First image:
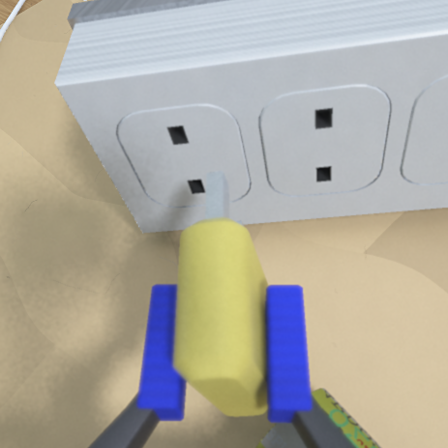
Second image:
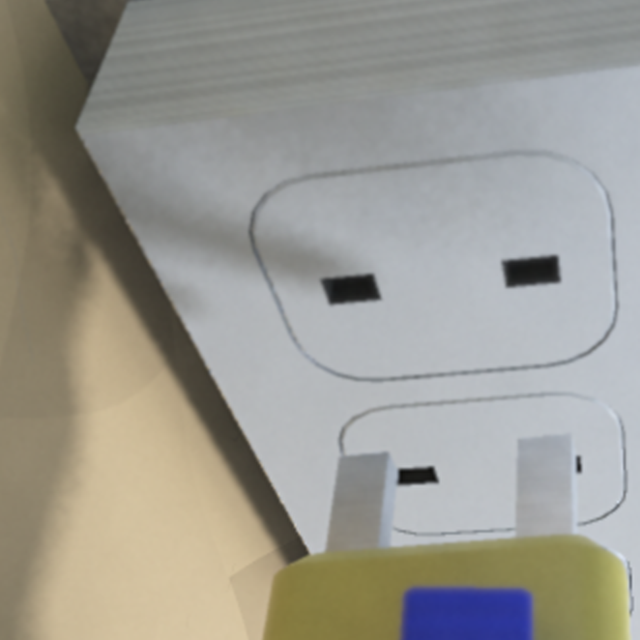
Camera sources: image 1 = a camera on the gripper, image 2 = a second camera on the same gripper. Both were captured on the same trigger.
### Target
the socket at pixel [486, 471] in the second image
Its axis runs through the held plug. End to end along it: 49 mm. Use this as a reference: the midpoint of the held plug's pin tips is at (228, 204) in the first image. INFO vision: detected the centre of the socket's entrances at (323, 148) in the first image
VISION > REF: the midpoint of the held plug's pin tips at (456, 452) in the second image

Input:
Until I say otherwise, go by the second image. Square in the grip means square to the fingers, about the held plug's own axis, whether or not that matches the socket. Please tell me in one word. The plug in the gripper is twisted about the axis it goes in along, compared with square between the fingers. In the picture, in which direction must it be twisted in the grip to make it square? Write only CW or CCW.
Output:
CW

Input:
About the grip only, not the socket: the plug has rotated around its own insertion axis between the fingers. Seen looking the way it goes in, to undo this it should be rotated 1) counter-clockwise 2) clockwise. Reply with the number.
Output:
2

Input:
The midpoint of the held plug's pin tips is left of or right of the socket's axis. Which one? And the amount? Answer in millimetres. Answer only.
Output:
Left, 4.1 mm

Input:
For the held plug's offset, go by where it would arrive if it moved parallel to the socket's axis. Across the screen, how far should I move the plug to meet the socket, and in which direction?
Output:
4.1 mm to the right

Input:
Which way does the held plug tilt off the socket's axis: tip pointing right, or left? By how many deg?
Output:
Right, 1 deg

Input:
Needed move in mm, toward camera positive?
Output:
-26.1 mm

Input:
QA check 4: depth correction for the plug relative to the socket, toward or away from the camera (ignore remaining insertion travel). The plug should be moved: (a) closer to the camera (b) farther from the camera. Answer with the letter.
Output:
b

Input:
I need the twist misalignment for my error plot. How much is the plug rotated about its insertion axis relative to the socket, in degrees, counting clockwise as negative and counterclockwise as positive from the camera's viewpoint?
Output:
3°

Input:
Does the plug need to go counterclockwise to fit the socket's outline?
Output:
No

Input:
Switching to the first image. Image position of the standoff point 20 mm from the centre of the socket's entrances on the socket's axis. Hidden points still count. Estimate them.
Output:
(331, 206)

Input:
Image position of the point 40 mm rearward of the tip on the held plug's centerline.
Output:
(230, 354)

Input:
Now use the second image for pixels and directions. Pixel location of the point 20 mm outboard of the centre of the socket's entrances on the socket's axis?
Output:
(483, 585)

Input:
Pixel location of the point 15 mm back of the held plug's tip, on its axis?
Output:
(449, 560)

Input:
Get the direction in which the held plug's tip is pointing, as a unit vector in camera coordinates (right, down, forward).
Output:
[0.04, -0.84, 0.54]

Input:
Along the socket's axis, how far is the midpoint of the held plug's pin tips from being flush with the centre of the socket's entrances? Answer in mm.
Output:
16.7 mm

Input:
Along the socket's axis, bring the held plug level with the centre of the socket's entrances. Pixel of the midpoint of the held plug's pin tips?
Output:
(461, 350)

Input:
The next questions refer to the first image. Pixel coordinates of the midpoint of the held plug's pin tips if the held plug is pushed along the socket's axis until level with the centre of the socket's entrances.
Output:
(229, 157)

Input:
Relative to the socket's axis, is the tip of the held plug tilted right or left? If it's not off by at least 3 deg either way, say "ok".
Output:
ok
